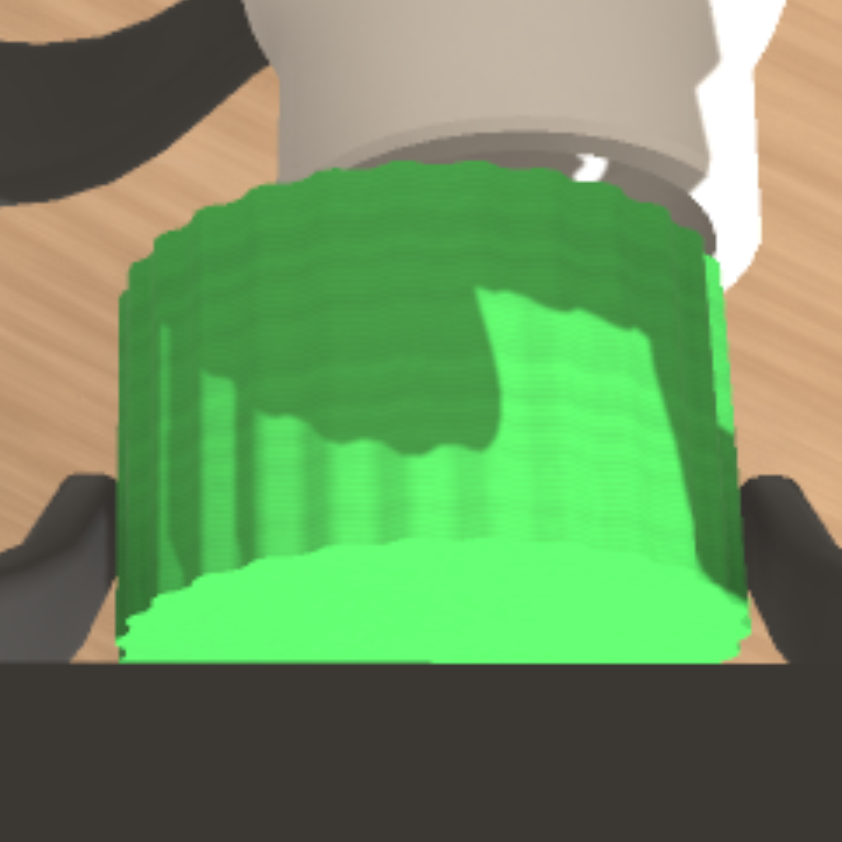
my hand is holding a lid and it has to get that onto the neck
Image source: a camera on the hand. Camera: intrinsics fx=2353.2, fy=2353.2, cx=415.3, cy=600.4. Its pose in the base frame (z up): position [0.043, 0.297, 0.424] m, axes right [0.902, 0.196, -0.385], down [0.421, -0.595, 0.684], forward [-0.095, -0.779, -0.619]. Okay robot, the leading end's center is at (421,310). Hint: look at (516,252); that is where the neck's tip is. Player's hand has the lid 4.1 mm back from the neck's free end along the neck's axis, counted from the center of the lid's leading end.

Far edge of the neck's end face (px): (512,353)
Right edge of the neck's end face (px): (749,251)
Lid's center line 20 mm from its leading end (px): (432,609)
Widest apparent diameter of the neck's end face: 466 px
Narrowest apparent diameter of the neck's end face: 221 px
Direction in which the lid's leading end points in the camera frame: [-0.03, -0.95, 0.33]
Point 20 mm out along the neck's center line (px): (519,544)
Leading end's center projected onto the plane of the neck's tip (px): (421,252)
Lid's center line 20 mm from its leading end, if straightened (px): (420,608)

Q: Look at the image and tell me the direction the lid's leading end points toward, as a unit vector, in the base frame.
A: [-0.46, 0.30, -0.84]

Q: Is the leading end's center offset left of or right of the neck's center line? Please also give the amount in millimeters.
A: Left, 6.1 mm

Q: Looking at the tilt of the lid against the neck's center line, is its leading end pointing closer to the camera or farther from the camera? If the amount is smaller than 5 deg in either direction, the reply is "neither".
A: neither

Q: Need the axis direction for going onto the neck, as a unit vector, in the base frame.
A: [-0.42, 0.30, -0.85]

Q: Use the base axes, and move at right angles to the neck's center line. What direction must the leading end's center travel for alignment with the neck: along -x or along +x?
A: +x

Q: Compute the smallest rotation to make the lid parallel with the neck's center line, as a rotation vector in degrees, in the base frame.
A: [0, -2, -1]

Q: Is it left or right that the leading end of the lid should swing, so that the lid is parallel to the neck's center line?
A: Right

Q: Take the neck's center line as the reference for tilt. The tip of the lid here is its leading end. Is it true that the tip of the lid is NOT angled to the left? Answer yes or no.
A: no
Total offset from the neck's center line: 6.1 mm
